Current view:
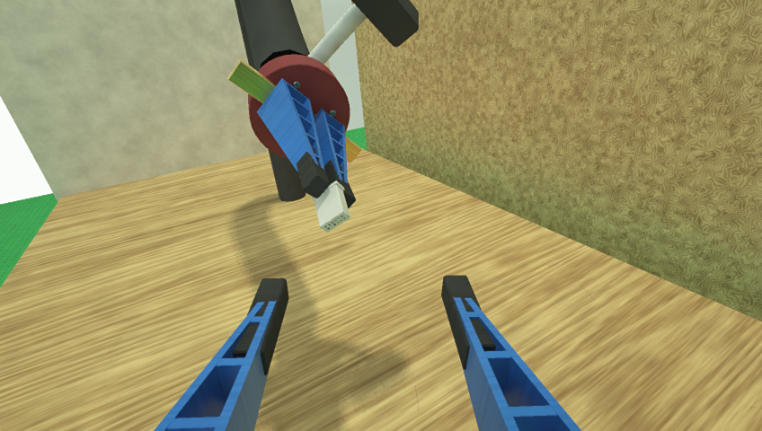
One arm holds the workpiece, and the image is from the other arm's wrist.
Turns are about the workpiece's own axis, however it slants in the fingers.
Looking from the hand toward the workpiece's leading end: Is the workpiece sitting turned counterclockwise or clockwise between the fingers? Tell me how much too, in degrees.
Counterclockwise, 11.5 degrees

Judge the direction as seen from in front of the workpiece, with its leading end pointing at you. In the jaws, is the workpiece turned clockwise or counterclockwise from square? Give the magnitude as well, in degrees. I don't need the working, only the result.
Clockwise, 11.5 degrees

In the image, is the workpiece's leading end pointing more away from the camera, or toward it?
Toward

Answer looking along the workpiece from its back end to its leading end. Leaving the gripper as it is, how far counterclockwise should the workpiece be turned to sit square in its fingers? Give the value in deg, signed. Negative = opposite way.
-11.5

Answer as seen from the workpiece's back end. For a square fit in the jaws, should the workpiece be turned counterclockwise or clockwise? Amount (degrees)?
Clockwise, 11.5 degrees
